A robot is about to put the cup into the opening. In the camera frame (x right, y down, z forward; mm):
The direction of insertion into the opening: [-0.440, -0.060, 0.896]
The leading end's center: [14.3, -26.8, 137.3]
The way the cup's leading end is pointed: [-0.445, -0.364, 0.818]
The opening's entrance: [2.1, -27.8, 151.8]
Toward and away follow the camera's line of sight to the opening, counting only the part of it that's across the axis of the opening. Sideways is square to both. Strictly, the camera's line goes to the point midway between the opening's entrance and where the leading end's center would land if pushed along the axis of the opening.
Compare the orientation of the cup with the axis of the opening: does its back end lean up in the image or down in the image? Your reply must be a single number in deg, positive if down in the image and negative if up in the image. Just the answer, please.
17.8
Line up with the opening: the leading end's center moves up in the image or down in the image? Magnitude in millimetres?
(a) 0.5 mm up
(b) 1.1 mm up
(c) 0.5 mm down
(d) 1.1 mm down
b
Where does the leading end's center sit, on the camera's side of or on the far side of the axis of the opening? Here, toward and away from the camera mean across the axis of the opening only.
far side
